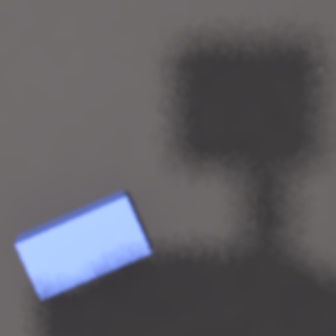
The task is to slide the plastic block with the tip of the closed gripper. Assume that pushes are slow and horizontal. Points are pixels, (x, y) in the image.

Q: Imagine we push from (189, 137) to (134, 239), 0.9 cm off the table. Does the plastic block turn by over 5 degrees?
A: Yes.
